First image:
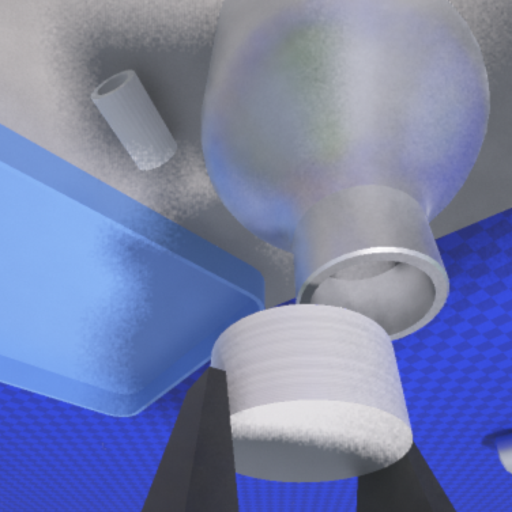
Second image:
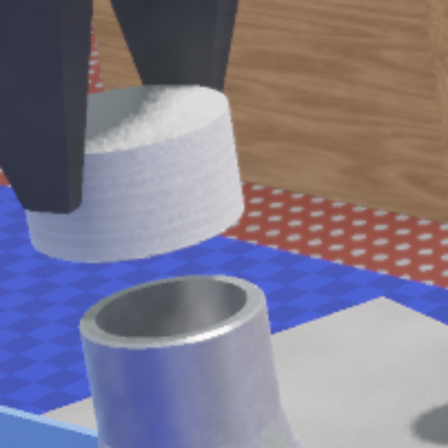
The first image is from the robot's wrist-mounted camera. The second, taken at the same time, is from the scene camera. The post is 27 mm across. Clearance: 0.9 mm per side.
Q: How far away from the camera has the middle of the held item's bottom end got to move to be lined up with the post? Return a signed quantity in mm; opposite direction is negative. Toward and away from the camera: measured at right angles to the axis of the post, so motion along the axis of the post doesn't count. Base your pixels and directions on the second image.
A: -13.4

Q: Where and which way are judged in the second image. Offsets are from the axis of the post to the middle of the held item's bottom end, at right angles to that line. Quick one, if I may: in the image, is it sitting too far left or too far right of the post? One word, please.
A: left
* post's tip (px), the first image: [371, 304]
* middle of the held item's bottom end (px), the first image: [300, 359]
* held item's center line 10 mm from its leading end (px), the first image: [304, 411]
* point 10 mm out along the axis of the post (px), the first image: [380, 350]
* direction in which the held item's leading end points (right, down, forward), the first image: [0.01, -0.77, 0.64]
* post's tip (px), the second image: [171, 308]
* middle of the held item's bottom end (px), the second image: [137, 224]
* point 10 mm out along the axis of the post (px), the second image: [160, 242]
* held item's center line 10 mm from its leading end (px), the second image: [126, 158]
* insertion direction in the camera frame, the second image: [0.14, 0.91, 0.40]
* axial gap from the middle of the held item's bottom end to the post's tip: 8.8 mm
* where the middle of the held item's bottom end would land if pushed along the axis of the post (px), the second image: [147, 280]
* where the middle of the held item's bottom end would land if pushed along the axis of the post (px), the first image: [298, 320]

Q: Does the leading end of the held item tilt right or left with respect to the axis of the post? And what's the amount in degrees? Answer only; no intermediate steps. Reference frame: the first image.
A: 0 deg

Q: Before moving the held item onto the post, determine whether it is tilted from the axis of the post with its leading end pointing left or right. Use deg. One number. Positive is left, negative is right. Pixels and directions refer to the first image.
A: 0
